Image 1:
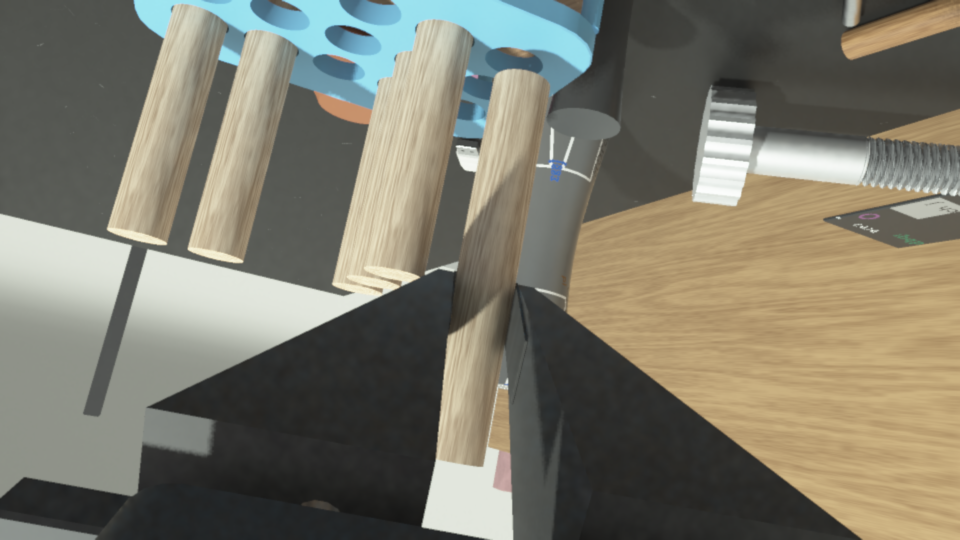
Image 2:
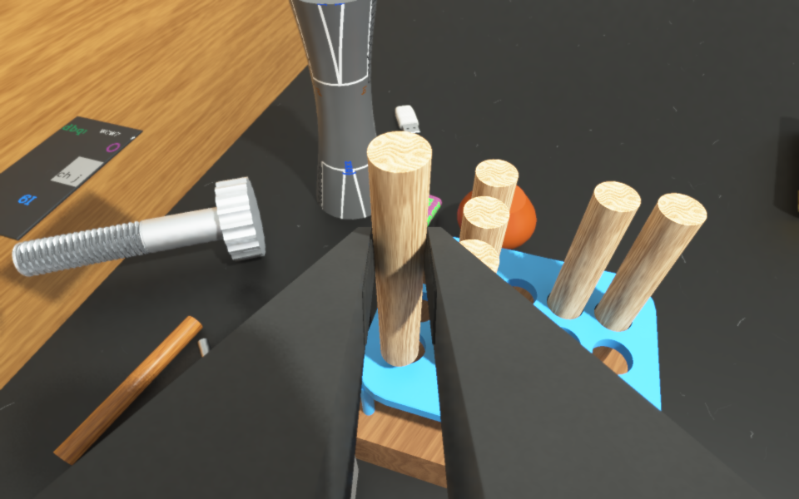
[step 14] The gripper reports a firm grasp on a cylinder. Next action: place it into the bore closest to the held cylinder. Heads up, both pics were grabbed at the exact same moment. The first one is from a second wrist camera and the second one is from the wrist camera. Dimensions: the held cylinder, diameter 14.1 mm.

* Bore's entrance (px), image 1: [513, 62]
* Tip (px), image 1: [522, 83]
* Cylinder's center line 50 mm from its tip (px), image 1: [486, 277]
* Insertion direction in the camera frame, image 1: [0.18, -0.96, 0.20]
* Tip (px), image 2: [399, 349]
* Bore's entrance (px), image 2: [406, 346]
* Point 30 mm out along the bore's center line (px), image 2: [407, 303]
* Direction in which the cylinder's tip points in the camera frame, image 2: [0.00, 0.63, 0.77]
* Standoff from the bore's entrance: 8.0 mm
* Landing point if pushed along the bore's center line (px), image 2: [399, 359]
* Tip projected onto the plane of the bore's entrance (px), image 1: [527, 54]
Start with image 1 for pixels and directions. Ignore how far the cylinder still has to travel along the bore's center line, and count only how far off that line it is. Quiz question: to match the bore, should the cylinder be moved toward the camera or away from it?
Away from it
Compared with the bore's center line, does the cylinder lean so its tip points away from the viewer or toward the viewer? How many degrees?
Away, 1°
